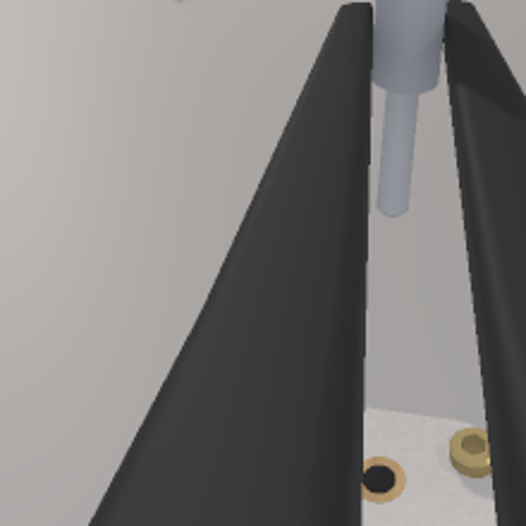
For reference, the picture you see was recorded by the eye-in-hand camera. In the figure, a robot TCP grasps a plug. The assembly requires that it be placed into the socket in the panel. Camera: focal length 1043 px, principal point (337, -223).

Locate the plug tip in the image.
(392, 210)
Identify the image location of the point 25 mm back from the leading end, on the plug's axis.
(408, 23)
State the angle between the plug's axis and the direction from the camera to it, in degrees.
57°
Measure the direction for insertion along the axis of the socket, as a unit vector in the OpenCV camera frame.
[0.04, 0.98, 0.20]
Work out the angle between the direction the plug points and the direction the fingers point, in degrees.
90°
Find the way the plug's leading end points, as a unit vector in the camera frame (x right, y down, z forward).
[-0.07, 0.98, 0.19]
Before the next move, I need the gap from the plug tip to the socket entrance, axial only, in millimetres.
34.3 mm
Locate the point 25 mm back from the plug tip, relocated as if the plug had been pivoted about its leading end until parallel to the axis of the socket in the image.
(385, 23)
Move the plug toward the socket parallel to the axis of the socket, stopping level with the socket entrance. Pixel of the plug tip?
(400, 445)
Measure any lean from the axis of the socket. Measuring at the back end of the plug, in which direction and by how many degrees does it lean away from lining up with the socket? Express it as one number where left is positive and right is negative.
-6°
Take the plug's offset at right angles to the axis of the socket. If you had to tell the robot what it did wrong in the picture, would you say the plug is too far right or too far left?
I'd say it's too far right.
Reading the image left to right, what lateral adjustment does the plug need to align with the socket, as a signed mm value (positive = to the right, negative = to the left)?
-2.8 mm
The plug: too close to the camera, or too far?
Too far
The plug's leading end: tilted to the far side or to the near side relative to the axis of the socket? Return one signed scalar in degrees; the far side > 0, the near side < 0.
0
